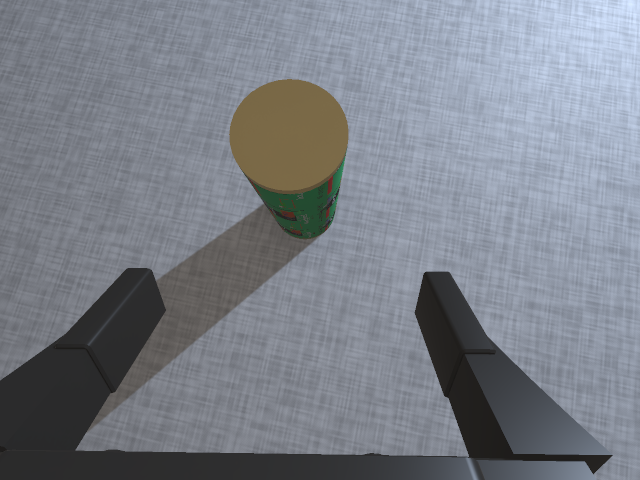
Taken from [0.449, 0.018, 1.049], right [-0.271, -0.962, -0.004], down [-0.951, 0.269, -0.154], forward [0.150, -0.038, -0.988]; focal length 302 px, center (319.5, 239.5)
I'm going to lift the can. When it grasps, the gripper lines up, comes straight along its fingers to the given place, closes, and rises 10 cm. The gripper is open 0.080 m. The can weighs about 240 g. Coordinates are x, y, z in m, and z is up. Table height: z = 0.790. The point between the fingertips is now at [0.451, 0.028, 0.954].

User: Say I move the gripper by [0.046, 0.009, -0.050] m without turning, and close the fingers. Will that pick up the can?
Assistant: No
